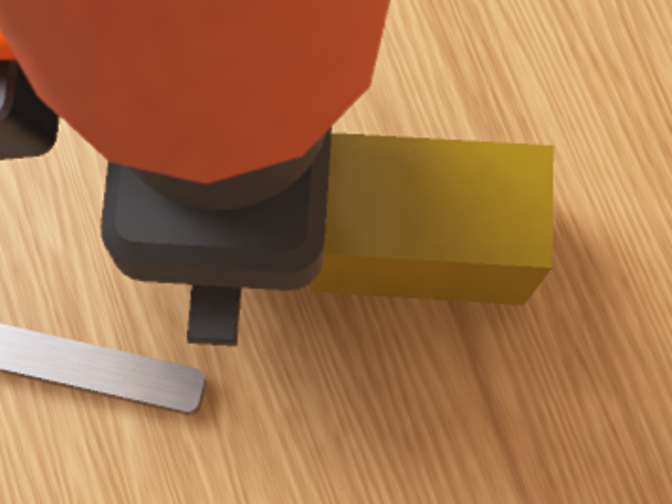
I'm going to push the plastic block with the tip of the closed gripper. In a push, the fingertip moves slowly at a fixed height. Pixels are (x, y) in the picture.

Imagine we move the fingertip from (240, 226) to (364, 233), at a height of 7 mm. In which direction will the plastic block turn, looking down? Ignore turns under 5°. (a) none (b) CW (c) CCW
a
